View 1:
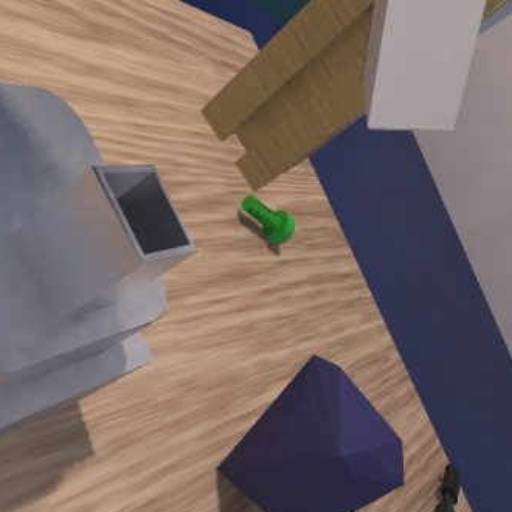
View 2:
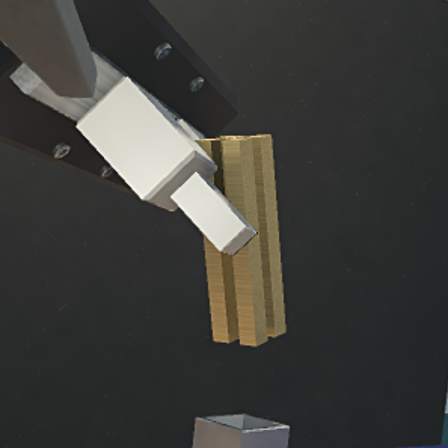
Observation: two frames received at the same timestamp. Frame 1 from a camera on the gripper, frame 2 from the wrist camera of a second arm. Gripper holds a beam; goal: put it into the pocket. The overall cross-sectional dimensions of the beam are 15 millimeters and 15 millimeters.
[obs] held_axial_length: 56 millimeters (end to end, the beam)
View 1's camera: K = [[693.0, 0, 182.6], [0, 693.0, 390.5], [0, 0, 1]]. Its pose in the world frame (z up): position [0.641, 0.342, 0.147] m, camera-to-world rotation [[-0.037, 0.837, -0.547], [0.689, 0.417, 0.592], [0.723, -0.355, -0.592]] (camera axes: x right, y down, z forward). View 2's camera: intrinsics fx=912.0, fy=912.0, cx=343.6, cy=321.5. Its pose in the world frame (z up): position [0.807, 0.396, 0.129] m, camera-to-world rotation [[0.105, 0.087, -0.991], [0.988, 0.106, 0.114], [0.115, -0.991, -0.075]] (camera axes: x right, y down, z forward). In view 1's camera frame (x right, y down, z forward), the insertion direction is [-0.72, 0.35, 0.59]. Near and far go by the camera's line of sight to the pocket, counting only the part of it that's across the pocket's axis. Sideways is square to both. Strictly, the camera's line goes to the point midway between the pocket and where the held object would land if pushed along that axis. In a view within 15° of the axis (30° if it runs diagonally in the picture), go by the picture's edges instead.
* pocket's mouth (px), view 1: (149, 210)
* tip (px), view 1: (252, 138)
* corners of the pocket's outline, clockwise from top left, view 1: (103, 173), (153, 171), (190, 244), (144, 254)
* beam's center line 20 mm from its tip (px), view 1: (344, 58)
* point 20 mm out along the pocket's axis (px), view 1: (230, 150)
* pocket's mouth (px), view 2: (243, 421)
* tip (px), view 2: (250, 336)
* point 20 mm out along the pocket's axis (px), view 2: (250, 354)
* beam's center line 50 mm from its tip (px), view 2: (235, 161)
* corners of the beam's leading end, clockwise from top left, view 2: (213, 341), (244, 327), (286, 332), (256, 346)
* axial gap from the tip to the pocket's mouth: 25 mm
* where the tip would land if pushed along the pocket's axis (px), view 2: (240, 422)
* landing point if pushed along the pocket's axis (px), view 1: (145, 216)
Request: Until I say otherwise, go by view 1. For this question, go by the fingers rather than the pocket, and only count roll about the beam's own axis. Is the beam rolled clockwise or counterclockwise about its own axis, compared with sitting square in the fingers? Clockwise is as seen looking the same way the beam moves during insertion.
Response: clockwise
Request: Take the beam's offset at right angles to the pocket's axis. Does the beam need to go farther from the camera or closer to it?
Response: Farther from the camera, by 2 mm.
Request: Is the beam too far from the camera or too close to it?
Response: Too close to the camera, by 2 mm.
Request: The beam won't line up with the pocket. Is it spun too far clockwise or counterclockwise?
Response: It's spun 10° too far counterclockwise.
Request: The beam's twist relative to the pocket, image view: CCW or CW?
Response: CCW
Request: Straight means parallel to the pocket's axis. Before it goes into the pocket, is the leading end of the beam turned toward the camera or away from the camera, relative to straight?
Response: away
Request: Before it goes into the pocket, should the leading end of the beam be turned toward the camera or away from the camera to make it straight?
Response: toward
